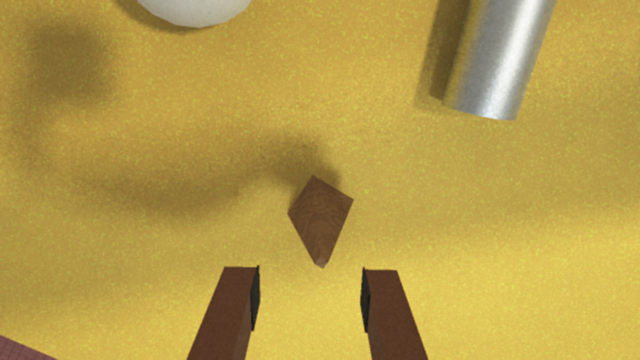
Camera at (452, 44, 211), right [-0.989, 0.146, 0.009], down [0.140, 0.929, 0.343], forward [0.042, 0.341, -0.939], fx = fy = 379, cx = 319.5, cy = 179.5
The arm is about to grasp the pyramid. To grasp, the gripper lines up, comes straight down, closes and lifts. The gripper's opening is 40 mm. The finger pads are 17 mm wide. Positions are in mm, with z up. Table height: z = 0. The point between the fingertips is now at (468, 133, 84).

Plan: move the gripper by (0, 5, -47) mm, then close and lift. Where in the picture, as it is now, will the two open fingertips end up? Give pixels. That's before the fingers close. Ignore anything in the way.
(274, 237) and (351, 239)

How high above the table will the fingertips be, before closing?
37 mm

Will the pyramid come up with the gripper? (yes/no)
yes

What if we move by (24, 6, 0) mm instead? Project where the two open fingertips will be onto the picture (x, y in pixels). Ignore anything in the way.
(203, 304) and (302, 305)

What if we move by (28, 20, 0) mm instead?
(203, 331) and (299, 332)
